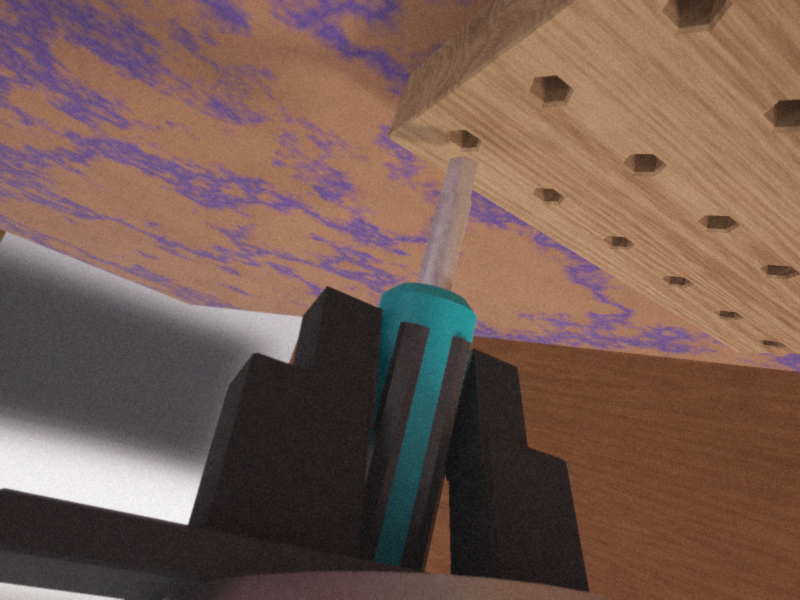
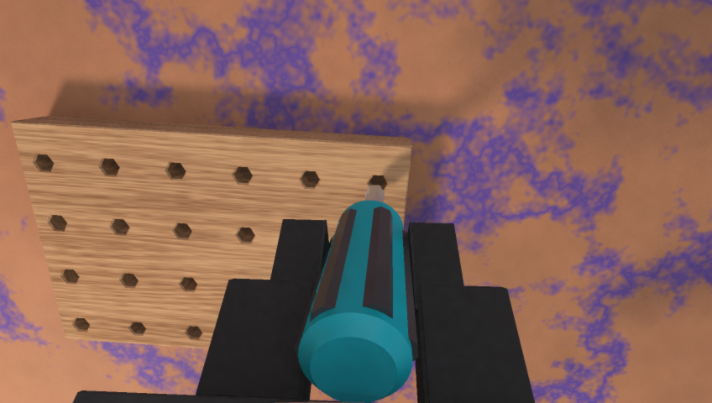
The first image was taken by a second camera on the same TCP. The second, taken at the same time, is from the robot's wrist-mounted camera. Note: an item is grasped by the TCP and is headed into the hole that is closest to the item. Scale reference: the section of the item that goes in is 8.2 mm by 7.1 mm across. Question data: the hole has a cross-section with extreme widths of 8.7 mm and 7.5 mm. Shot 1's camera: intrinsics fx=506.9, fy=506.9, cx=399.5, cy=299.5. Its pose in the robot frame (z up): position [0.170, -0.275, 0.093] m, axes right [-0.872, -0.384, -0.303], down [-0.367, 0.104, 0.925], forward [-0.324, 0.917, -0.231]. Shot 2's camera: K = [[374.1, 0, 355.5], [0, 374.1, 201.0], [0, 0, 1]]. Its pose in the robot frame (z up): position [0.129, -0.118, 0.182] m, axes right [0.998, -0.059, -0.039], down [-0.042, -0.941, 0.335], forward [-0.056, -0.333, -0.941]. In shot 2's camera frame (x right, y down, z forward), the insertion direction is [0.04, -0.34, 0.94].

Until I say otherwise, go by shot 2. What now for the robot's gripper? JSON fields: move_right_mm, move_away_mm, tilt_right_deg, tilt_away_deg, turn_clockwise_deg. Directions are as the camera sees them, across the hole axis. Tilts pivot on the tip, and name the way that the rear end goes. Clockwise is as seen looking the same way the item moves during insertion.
{"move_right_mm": 1.4, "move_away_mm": -1.8, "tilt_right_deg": 3, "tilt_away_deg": -2, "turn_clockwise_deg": 2}
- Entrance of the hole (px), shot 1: x=462, y=141
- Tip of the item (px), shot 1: x=463, y=164
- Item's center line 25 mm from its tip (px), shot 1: x=441, y=256
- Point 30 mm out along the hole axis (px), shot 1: x=428, y=247
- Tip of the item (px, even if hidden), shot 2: x=375, y=192
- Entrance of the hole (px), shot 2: x=377, y=183
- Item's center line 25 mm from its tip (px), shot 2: x=372, y=215
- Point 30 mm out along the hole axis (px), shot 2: x=379, y=207
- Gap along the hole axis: 6.7 mm
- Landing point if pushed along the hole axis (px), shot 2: x=374, y=187
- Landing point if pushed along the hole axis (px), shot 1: x=471, y=141
